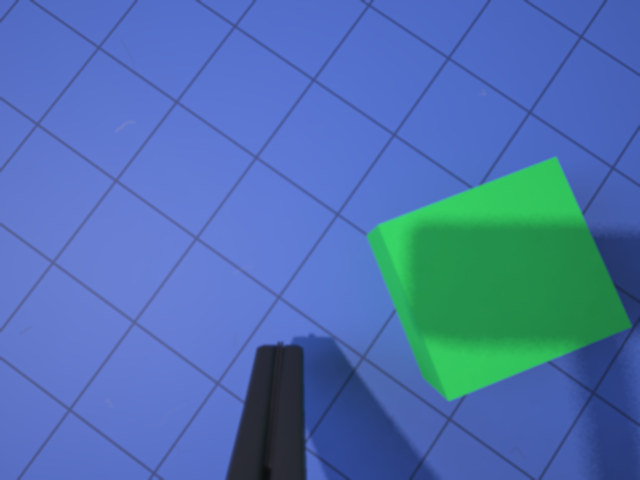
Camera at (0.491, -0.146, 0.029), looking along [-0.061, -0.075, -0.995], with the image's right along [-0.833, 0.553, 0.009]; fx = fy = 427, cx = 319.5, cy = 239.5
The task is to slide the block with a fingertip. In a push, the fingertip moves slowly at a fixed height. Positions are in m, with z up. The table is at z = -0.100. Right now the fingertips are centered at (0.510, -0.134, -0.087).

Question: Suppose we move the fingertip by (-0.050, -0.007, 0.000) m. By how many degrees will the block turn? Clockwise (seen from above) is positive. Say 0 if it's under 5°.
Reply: 23

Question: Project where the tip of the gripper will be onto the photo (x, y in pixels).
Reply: (421, 232)
